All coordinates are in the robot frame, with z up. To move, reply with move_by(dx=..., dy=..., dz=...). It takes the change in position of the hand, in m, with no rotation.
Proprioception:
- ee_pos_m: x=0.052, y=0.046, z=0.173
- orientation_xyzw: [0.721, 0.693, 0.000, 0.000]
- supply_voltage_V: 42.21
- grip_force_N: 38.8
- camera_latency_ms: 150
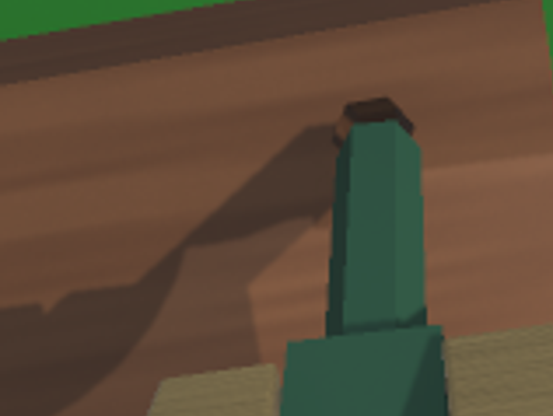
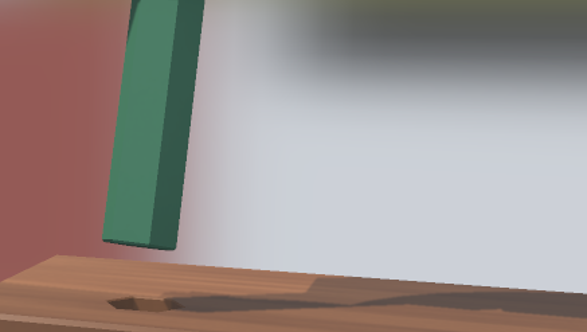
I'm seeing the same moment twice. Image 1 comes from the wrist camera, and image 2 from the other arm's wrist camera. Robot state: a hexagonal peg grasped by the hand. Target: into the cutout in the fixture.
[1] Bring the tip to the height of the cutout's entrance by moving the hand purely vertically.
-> move_by(dx=0.000, dy=0.000, dz=-0.007)
